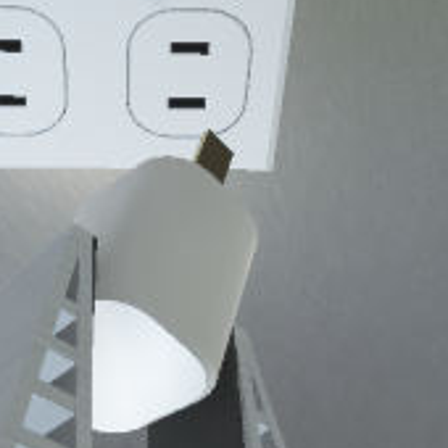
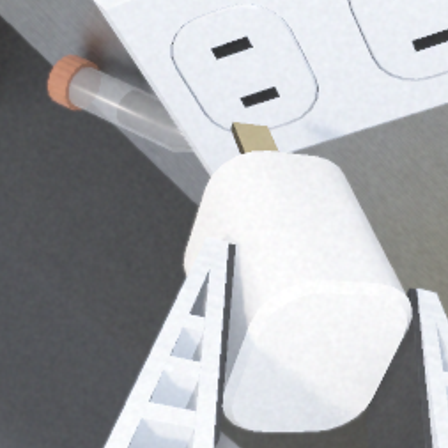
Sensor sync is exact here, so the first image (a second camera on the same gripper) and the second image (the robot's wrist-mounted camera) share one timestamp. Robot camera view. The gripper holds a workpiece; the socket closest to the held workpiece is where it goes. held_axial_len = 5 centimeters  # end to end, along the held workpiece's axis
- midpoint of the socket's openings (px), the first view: (188, 76)
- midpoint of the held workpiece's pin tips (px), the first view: (193, 159)
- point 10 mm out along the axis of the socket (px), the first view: (190, 106)
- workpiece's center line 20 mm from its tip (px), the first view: (164, 231)
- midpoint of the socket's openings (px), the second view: (246, 73)
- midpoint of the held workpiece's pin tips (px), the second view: (238, 157)
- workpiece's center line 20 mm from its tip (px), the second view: (266, 228)
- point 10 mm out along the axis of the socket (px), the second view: (244, 106)
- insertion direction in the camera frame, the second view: [-0.03, -0.70, 0.71]
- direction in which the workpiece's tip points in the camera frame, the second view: [-0.30, -0.60, 0.74]
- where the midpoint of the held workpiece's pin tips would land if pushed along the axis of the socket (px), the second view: (244, 69)
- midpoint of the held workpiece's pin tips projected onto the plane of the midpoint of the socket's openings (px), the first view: (187, 80)
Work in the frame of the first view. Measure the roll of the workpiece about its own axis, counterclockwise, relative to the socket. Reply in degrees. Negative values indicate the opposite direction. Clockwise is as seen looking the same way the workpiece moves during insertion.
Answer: -42
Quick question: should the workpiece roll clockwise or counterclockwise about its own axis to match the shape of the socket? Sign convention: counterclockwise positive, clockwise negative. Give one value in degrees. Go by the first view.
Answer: 42
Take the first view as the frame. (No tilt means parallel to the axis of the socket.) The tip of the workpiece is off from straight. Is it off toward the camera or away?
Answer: away
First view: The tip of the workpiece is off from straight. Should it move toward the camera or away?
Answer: toward
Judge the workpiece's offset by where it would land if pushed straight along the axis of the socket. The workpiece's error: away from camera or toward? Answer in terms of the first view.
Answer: Away from the camera.
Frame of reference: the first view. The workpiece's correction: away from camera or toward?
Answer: Toward the camera.
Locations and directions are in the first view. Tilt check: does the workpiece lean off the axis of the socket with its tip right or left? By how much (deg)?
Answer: 16 deg right
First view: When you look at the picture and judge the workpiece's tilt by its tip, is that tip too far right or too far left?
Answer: The tip is too far right.
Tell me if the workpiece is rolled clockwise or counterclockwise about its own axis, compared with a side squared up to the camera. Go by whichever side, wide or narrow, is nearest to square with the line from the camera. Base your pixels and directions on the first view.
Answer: clockwise
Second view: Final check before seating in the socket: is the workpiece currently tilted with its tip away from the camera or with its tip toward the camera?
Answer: It is tilted with its tip 7° away from the camera.
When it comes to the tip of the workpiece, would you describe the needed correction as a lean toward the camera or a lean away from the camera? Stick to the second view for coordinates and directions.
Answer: Toward
